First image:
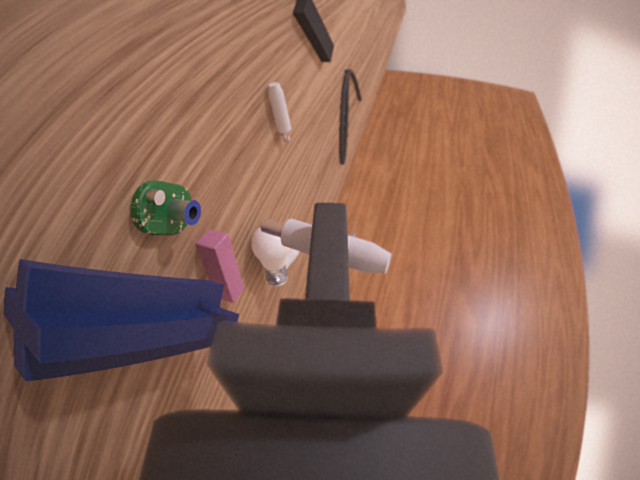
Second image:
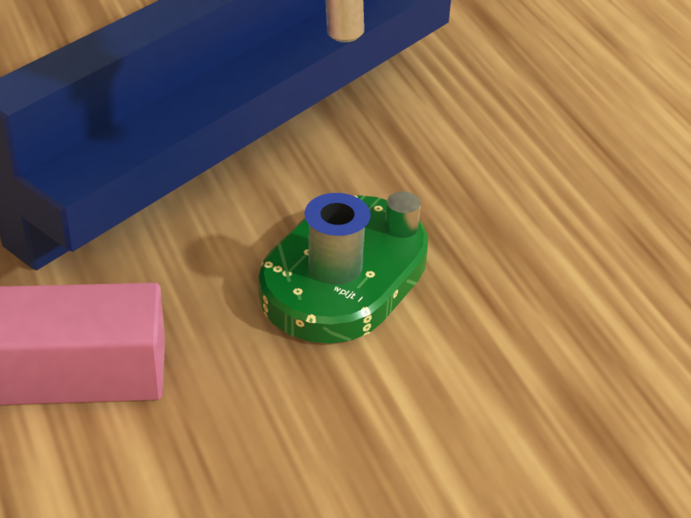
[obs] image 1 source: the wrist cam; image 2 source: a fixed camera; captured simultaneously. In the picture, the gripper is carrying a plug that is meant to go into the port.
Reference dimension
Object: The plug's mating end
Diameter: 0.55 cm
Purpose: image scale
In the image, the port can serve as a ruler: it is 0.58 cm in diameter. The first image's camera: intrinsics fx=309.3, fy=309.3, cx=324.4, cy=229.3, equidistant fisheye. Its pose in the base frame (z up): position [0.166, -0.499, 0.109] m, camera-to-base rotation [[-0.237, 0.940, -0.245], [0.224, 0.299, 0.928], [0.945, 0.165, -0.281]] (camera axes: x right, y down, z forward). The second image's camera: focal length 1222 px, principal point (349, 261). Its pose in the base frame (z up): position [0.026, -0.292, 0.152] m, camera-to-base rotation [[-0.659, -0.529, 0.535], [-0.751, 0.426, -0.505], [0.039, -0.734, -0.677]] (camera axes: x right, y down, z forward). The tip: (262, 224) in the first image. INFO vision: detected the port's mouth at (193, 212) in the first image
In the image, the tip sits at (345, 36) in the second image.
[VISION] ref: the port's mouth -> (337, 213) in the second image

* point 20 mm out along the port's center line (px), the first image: (229, 219)
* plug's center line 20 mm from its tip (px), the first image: (309, 239)
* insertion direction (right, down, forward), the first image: [-0.95, -0.16, 0.28]
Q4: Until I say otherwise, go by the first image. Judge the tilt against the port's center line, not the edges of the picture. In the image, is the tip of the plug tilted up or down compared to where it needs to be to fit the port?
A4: up
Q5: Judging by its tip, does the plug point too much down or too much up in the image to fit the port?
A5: up
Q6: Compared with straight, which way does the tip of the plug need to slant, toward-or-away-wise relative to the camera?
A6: Toward the camera
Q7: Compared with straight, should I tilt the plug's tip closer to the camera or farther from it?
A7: Closer to the camera.
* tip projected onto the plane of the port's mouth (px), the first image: (193, 211)
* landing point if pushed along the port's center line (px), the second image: (338, 216)
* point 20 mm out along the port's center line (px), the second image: (341, 117)
